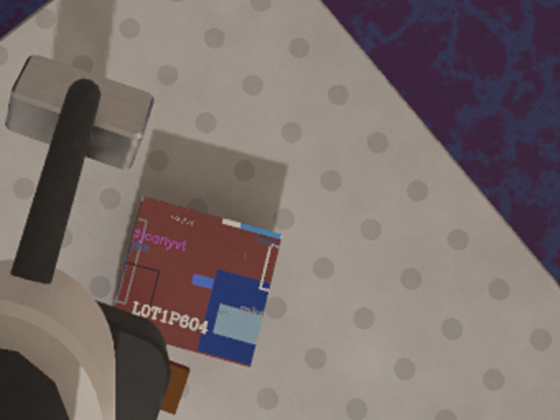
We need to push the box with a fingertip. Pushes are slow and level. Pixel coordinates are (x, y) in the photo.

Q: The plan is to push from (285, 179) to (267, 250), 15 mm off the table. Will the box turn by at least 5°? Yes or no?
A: Yes
